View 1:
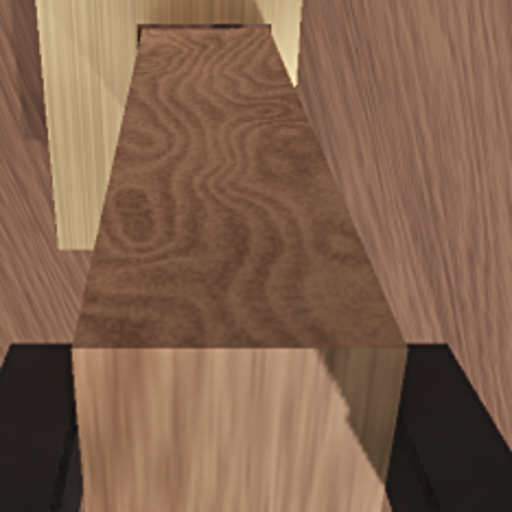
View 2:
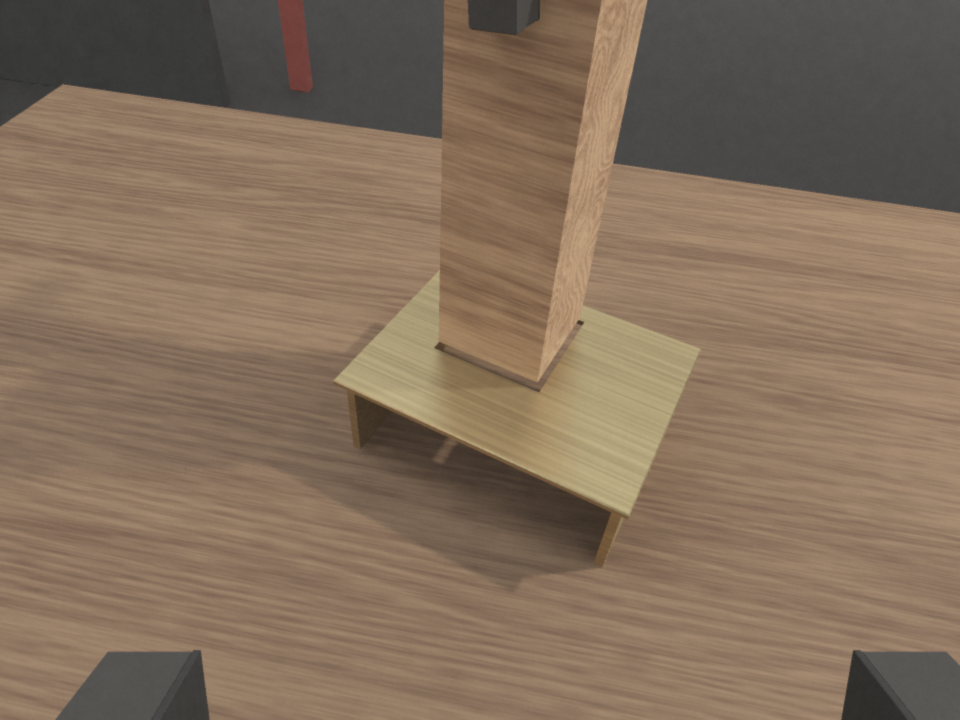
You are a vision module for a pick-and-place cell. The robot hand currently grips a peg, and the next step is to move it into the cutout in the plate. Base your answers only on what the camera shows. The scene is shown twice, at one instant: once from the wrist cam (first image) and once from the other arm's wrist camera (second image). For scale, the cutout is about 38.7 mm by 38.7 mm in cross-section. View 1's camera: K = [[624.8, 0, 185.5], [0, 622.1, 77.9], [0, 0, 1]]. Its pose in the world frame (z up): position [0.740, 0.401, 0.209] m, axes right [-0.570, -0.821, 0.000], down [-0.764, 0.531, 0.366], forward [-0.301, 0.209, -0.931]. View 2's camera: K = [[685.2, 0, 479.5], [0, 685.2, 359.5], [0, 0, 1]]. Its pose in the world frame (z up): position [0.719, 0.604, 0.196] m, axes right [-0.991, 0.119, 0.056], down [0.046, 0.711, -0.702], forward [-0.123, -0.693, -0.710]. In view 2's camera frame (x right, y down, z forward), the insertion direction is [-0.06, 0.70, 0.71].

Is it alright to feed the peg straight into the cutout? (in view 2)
Yes. It's lined up and straight, so push it straight in.

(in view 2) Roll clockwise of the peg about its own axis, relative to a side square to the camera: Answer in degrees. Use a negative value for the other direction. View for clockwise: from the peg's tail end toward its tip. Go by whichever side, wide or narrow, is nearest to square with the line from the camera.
21

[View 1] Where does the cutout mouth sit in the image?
(203, 86)

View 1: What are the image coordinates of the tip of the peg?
(205, 87)

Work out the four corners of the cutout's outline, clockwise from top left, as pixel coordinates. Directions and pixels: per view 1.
(136, 23), (271, 23), (265, 143), (140, 143)

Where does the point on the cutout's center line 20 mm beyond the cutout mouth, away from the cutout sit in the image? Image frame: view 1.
(205, 114)

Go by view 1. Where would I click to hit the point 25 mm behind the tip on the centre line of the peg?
(207, 124)

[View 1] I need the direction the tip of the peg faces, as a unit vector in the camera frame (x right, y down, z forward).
[0.00, -0.36, 0.93]

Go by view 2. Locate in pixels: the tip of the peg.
(511, 328)

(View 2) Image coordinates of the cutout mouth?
(511, 334)

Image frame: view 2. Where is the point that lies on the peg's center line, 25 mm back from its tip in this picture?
(518, 270)

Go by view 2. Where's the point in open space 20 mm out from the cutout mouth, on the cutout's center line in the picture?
(516, 289)

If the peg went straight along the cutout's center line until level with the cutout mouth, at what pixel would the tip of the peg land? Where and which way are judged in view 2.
(510, 333)

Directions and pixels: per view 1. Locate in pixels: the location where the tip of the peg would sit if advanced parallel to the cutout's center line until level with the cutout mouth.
(204, 84)
